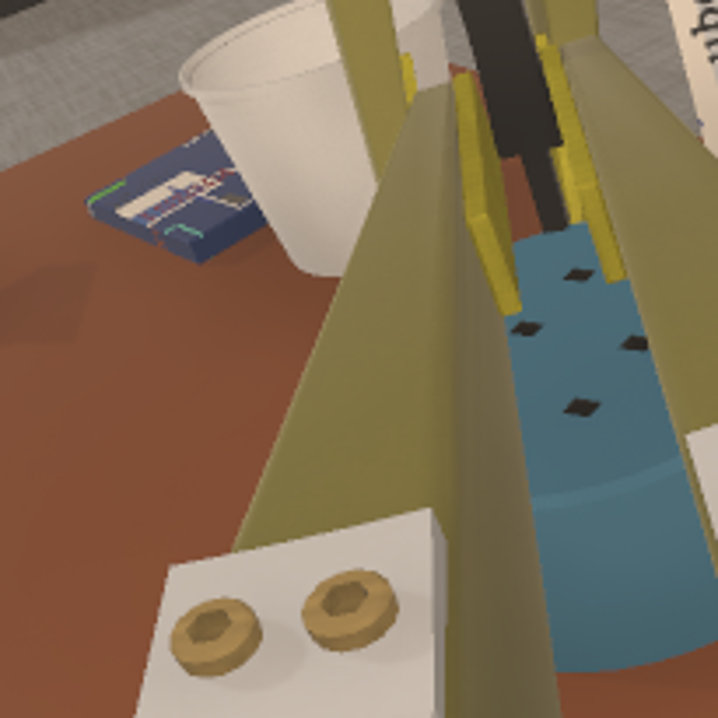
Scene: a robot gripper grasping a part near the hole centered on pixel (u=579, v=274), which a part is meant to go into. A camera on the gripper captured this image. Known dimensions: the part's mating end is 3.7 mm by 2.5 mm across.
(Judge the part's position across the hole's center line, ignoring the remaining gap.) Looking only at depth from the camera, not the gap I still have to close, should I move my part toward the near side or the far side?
Toward the far side.
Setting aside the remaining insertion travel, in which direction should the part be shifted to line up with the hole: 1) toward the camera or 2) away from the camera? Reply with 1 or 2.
2
